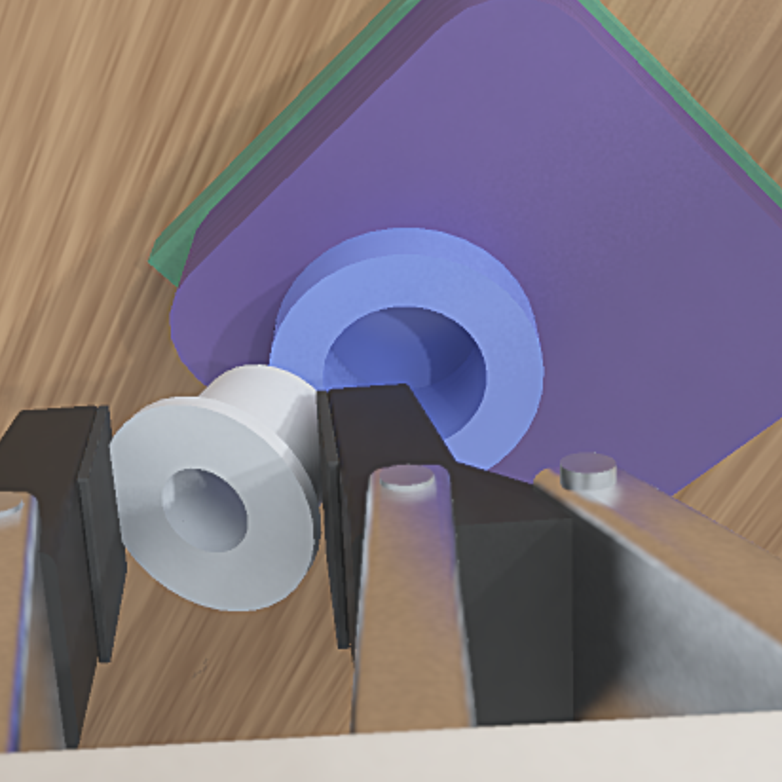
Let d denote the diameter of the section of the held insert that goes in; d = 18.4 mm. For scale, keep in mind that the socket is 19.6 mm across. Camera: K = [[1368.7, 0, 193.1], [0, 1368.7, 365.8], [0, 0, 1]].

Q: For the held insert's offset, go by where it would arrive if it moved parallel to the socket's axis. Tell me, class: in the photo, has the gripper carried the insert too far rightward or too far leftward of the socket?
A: It has carried it too far leftward.

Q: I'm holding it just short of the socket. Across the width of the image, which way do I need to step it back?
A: To the right.

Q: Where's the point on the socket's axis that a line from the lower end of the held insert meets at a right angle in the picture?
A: (404, 428)

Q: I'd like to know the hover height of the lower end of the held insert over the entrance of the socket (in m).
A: 0.0117 m

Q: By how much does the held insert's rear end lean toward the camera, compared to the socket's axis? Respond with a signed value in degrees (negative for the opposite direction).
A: 0.4

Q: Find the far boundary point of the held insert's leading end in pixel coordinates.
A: (267, 504)

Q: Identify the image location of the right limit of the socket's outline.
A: (486, 384)

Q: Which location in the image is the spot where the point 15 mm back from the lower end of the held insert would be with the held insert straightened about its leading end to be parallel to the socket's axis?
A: (259, 511)

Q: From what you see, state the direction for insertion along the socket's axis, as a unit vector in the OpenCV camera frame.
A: [0.13, -0.47, 0.87]

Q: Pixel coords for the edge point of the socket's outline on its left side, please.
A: (322, 374)

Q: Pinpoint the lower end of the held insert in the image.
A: (270, 437)

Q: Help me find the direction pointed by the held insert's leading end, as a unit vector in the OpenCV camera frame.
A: [0.45, -0.41, 0.79]

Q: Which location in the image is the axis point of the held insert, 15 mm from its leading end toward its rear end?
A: (212, 501)

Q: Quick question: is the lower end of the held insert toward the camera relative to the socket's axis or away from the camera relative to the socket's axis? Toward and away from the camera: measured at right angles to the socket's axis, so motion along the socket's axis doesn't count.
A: away

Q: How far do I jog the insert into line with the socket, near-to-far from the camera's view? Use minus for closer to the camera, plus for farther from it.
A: -2.4 mm

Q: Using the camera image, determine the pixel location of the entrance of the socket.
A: (404, 379)

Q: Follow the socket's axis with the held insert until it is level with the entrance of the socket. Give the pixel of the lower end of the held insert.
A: (277, 388)
